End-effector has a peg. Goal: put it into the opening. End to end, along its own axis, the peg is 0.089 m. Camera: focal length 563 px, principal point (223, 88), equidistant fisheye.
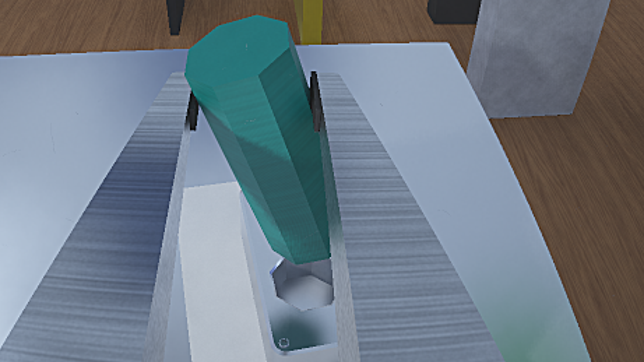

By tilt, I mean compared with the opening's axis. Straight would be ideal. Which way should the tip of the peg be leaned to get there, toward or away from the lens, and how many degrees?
Toward the lens, 4°
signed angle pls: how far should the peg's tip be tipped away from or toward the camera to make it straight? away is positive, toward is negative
-4°
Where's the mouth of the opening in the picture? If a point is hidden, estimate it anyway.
(308, 278)
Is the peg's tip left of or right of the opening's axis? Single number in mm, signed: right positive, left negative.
-1.2
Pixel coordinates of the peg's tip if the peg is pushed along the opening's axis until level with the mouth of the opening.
(304, 291)
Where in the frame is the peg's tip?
(310, 229)
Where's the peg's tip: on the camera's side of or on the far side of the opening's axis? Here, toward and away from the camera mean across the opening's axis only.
camera's side
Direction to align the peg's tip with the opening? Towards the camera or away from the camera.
away
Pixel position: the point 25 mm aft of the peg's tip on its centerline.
(294, 189)
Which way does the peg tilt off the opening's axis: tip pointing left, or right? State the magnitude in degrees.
right, 16 degrees
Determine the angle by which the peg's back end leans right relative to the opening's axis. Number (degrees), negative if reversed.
-16
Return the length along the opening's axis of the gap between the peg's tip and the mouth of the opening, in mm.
45.3 mm
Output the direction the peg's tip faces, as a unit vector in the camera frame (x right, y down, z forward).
[0.34, 0.75, 0.57]
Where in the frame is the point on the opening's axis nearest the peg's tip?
(314, 215)
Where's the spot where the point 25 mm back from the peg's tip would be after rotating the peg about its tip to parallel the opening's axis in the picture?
(314, 185)
